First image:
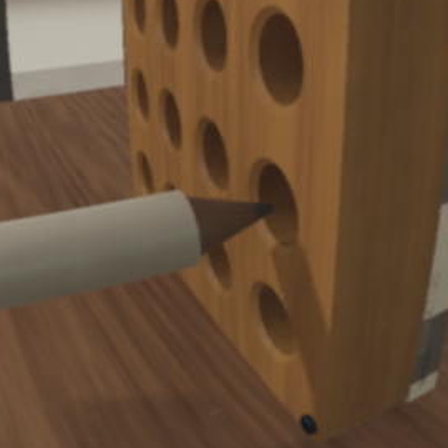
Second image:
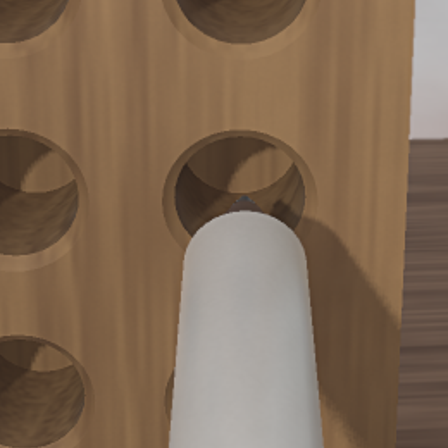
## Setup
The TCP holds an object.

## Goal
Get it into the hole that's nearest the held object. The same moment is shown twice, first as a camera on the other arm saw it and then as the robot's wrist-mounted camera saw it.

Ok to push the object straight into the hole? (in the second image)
Yes. It's lined up and straight, so push it straight in.

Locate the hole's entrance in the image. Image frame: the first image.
(271, 207)

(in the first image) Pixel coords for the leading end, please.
(272, 207)

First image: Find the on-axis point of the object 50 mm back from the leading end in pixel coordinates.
(79, 251)

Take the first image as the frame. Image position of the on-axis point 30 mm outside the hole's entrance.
(161, 233)

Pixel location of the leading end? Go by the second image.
(244, 200)

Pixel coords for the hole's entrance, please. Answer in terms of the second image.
(240, 202)

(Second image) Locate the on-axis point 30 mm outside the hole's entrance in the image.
(240, 286)

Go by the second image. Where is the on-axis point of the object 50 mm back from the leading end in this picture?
(245, 356)

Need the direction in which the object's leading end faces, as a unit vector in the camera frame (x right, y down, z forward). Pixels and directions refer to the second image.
[0.00, -0.31, 0.95]

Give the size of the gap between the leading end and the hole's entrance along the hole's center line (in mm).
0.2 mm

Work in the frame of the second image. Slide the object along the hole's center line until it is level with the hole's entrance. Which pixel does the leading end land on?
(244, 200)

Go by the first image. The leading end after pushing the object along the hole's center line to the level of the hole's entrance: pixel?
(273, 207)
